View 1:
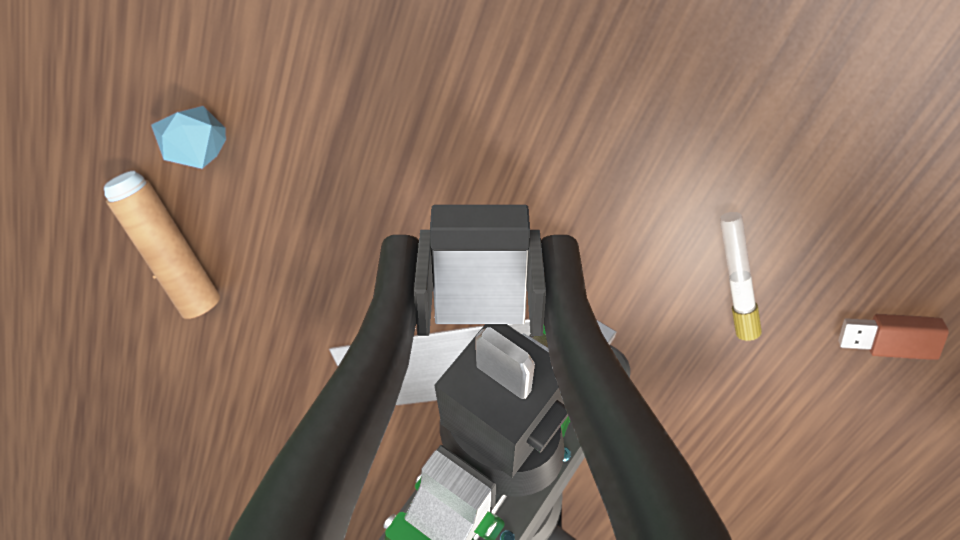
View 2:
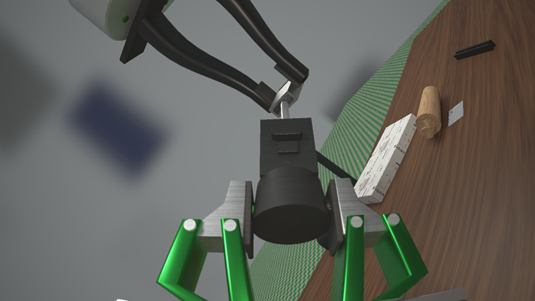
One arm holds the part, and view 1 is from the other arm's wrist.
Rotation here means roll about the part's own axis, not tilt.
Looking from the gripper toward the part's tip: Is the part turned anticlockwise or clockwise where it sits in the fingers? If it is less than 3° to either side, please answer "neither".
neither
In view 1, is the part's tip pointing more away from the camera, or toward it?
Toward
